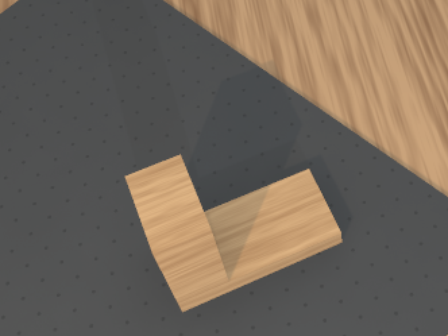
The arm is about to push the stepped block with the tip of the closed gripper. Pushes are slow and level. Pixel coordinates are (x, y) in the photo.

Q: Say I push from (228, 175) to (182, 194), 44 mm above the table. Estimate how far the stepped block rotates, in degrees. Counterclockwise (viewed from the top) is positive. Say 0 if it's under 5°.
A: 23

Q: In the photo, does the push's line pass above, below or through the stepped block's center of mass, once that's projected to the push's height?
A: Above it

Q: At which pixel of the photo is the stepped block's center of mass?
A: (207, 234)
